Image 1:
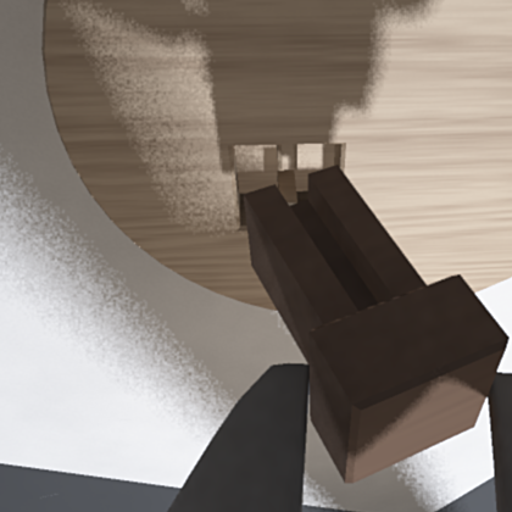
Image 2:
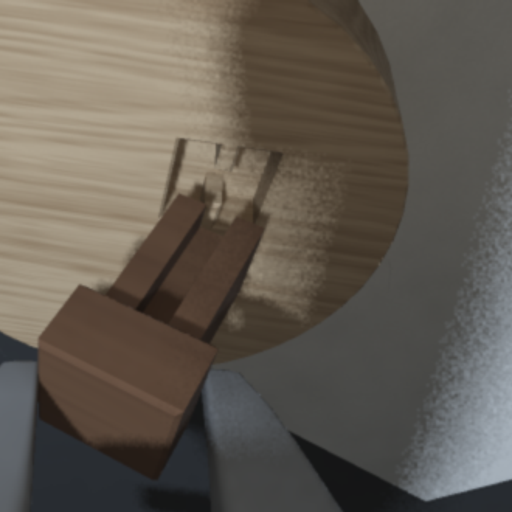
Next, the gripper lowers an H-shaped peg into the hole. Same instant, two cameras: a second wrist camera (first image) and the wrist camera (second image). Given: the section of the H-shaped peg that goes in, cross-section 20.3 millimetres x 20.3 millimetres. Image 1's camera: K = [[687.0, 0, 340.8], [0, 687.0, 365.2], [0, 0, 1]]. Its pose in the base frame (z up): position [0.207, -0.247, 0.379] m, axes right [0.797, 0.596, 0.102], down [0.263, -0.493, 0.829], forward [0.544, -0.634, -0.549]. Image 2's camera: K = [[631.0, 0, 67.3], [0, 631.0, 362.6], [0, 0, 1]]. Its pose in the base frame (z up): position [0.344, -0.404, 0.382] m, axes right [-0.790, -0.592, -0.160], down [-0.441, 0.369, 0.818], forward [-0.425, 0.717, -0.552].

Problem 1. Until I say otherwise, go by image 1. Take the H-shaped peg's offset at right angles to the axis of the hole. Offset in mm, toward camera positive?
4.6 mm

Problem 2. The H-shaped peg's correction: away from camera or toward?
Away from the camera.

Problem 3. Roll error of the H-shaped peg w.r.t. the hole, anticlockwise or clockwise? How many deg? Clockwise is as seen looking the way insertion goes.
0.9° anticlockwise

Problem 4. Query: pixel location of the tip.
x=292, y=216

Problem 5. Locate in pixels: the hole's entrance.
x=288, y=189

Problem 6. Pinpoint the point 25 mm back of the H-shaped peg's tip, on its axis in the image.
x=347, y=301

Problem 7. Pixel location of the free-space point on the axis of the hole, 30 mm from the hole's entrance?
x=297, y=292

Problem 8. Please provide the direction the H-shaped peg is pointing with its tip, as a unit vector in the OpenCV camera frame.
[-0.45, -0.75, 0.48]

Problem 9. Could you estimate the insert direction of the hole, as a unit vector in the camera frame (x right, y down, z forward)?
[-0.10, -0.83, 0.55]

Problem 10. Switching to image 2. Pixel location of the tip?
x=210, y=243

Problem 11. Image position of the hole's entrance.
x=218, y=189

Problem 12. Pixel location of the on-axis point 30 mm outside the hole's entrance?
x=214, y=284

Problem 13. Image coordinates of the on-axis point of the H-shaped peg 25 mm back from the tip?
x=164, y=316

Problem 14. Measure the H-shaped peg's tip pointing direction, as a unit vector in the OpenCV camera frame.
[0.51, -0.71, 0.49]

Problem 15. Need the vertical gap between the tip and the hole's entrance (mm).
13.5

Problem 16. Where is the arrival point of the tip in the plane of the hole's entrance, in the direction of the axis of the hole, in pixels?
x=212, y=203

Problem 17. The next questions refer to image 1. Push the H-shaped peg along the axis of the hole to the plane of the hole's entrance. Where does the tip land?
x=288, y=173

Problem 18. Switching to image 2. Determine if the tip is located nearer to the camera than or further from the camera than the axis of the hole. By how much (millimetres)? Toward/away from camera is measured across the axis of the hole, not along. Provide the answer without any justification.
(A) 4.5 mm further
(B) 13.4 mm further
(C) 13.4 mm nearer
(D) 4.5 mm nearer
A

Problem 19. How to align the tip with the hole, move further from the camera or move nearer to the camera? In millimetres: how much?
4.5 mm nearer

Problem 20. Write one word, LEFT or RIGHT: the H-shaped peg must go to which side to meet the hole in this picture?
RIGHT
